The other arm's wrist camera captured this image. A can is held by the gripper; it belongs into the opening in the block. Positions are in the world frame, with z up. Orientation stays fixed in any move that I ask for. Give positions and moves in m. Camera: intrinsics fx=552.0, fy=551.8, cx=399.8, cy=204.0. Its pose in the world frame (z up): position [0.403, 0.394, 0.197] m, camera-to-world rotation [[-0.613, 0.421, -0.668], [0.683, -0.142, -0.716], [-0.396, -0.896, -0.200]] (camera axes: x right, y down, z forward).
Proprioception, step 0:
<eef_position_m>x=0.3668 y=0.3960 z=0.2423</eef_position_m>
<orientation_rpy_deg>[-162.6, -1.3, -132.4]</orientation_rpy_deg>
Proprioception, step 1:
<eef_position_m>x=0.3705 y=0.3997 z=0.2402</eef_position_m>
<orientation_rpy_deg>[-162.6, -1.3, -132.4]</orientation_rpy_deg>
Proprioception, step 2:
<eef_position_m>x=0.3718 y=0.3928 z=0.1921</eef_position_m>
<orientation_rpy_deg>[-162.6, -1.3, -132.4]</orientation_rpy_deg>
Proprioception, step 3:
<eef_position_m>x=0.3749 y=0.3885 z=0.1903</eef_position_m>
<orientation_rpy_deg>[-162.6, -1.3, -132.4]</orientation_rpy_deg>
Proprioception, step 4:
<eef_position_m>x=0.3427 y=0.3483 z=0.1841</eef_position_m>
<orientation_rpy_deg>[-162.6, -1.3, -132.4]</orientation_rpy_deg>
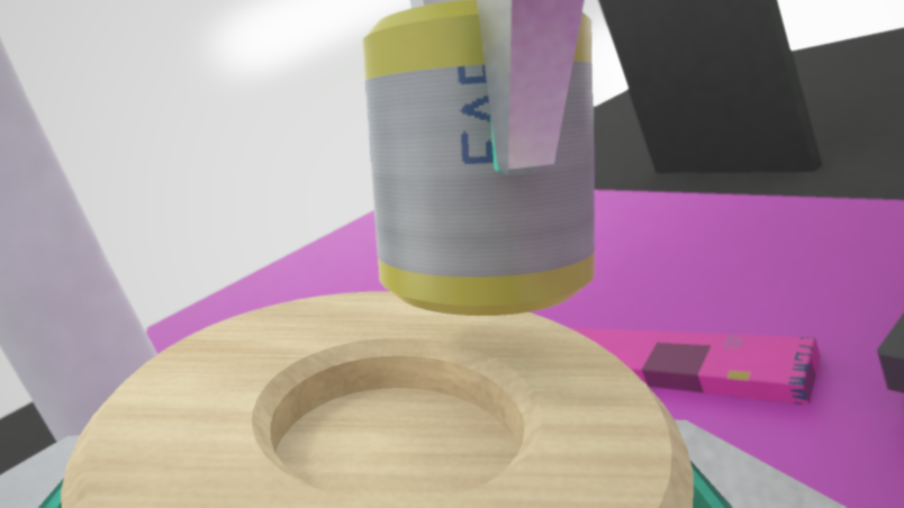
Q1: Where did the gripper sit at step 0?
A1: x=0.3668 y=0.3960 z=0.2423
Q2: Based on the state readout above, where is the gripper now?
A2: x=0.3427 y=0.3483 z=0.1841
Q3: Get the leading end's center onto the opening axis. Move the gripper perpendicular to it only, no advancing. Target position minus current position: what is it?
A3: x=0.0155 y=-0.0012 z=0.0050
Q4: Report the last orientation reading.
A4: [-162.6, -1.3, -132.4]
